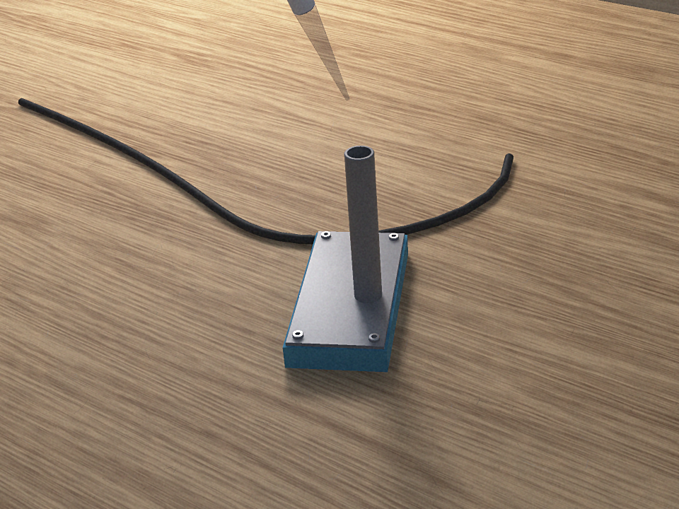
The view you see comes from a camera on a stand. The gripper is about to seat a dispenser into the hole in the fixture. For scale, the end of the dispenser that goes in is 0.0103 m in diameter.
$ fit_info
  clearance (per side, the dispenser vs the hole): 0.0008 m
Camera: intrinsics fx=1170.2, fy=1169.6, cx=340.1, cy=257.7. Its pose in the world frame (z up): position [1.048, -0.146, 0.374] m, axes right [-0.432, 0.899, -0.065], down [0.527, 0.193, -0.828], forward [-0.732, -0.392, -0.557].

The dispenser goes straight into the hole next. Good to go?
No. Swing the dispenser's rear end 19 degrees to the right and 4 degrees further from the camera, pivoting on its lower end. Move the dispenser 0.0037 m to the right and 0.0048 m further from the camera. Then guide it straight in.
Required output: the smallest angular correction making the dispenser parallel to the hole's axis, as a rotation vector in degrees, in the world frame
[-15, -12, 0]
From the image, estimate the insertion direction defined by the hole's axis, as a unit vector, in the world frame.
[0.00, 0.00, -1.00]
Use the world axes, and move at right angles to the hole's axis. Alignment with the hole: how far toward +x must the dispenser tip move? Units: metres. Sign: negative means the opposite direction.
-0.0060
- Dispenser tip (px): [347, 99]
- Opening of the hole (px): [359, 152]
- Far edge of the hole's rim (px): [358, 146]
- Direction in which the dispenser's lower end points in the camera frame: [0.39, 0.72, 0.57]
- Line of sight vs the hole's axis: 61 degrees
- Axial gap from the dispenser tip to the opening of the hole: 0.0311 m
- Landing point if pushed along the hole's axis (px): [351, 157]
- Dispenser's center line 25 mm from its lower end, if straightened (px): [344, 49]
